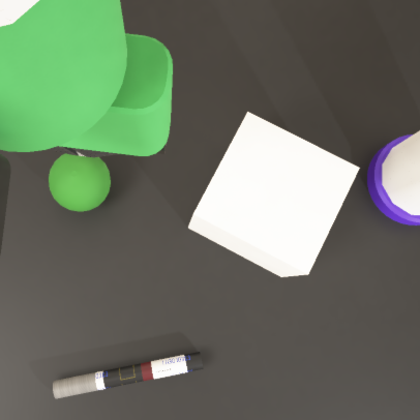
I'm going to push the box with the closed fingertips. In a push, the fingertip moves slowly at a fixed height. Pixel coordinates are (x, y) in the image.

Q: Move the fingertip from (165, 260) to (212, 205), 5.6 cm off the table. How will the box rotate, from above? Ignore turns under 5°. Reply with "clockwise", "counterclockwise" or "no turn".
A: clockwise
